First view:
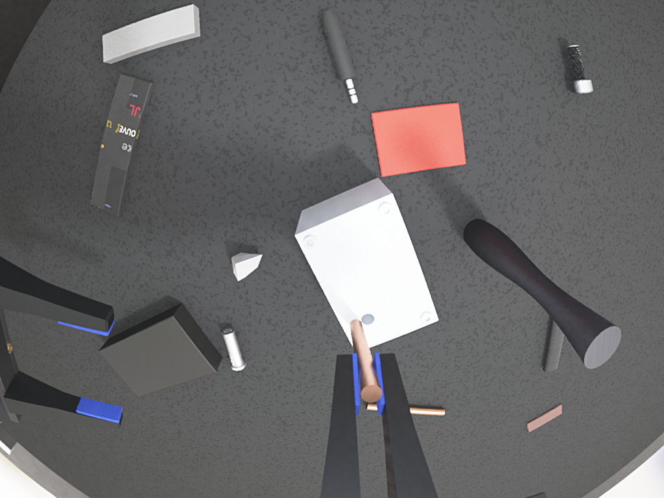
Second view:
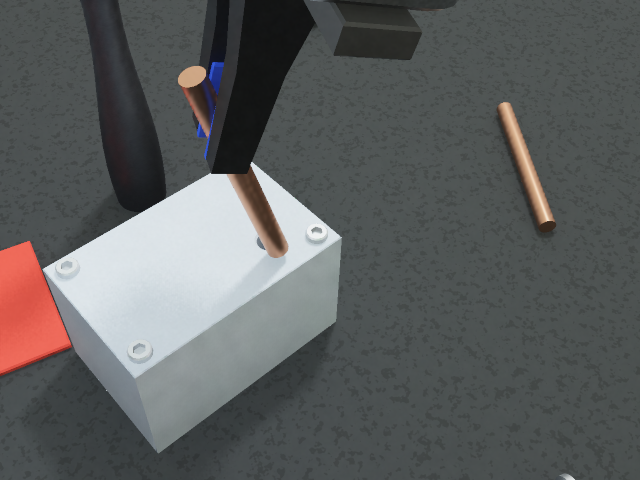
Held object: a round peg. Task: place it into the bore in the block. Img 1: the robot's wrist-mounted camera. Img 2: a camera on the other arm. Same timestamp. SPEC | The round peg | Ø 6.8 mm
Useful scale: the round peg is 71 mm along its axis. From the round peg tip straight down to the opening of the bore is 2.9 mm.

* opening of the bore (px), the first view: (367, 319)
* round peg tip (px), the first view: (355, 325)
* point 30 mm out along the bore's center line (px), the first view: (374, 355)
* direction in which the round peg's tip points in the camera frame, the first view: [0.00, -0.10, 1.00]
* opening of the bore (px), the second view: (268, 239)
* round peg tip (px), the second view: (277, 248)
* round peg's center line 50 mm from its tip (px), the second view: (222, 137)
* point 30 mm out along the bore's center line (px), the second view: (265, 169)
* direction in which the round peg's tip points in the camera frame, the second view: [0.23, 0.56, 0.80]
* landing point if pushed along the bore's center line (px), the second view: (278, 254)
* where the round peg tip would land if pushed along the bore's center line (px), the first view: (355, 322)
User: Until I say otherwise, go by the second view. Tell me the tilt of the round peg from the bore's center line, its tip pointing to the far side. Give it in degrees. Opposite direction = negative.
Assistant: 4
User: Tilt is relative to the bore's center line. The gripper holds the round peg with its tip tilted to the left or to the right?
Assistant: The tip is tilted to the right.
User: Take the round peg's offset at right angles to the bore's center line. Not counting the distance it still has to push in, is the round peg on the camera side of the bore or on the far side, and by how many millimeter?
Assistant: On the camera side, 6 mm.
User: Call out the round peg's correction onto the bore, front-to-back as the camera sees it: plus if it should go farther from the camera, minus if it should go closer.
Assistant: +6 mm
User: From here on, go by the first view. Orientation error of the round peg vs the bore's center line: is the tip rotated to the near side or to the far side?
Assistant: far side
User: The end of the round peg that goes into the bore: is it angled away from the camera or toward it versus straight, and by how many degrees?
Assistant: Away from the camera, 15°
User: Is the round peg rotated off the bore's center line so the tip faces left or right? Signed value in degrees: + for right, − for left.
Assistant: -2
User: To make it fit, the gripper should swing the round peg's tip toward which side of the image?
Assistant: Right
